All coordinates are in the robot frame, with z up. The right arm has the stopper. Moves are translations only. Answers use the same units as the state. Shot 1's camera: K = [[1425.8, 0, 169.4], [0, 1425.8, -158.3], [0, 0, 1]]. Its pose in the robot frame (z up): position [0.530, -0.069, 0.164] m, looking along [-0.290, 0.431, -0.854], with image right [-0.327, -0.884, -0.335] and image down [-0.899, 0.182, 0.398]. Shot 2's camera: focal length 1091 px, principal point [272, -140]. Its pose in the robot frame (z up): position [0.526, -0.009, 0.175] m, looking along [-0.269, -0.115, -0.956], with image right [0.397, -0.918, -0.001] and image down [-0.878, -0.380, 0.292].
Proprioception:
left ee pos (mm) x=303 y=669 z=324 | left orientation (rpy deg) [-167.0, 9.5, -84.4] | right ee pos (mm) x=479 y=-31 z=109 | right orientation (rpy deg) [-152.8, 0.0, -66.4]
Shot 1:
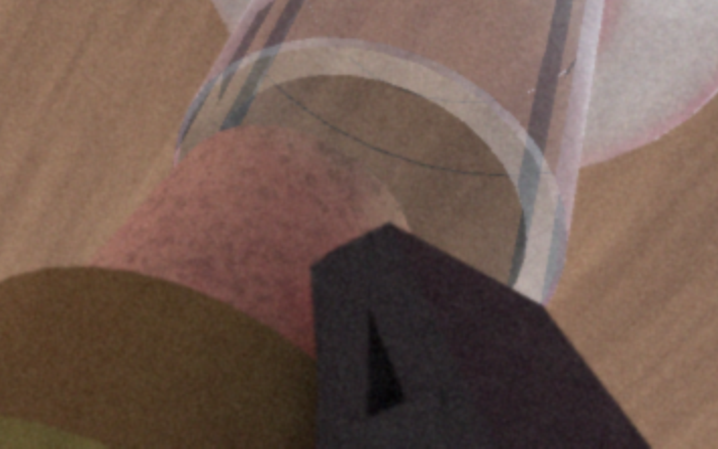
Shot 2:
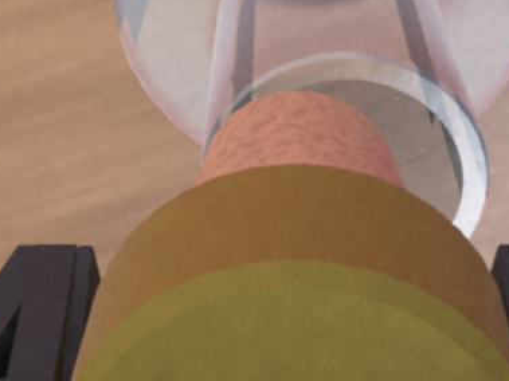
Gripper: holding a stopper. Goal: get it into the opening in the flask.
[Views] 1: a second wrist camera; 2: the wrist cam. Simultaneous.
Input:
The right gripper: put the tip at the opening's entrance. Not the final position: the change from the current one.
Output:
x=0 y=-4 z=-2
